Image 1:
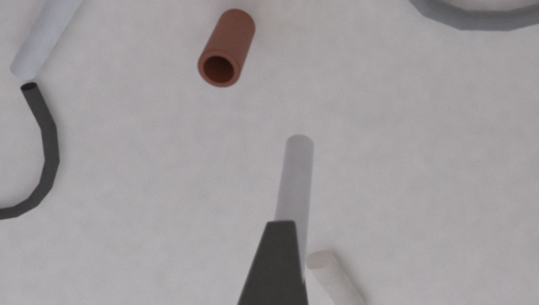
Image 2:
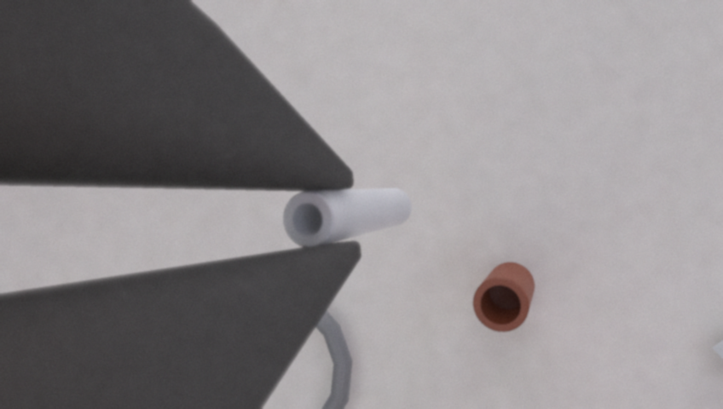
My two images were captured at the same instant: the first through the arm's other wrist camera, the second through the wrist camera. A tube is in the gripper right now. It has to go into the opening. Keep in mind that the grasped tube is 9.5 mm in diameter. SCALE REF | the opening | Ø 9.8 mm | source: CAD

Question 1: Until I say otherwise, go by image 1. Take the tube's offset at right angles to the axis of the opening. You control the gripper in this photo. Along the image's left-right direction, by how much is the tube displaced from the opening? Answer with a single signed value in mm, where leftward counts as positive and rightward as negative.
-31 mm
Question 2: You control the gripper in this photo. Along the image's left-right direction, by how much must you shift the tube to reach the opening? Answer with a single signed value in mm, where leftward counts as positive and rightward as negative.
+31 mm
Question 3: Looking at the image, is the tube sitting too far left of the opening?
No
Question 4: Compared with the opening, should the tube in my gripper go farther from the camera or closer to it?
It should go closer to the camera.
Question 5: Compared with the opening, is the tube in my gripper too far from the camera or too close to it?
It's too far from the camera.
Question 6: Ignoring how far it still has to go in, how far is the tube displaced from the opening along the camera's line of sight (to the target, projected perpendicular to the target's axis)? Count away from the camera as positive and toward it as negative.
+17 mm
